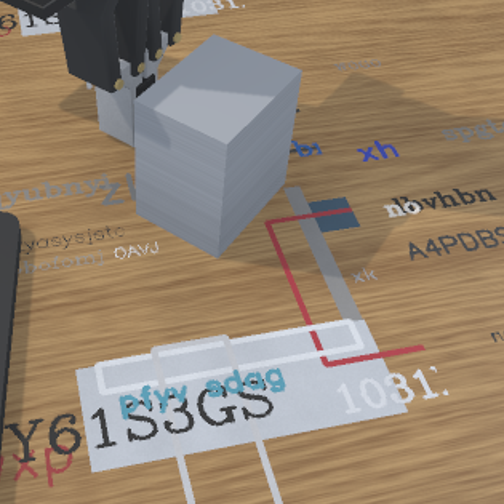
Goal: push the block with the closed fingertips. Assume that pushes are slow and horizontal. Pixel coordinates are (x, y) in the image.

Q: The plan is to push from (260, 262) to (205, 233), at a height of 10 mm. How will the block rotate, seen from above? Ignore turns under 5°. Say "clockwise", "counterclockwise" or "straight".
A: clockwise
